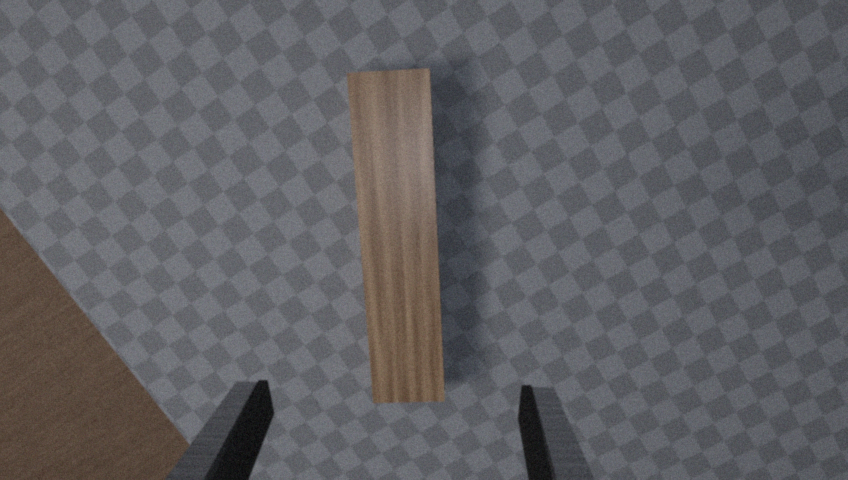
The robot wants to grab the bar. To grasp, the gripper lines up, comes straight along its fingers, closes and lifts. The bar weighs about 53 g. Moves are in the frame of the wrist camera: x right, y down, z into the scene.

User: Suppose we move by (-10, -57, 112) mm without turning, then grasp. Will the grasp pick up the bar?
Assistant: Yes.
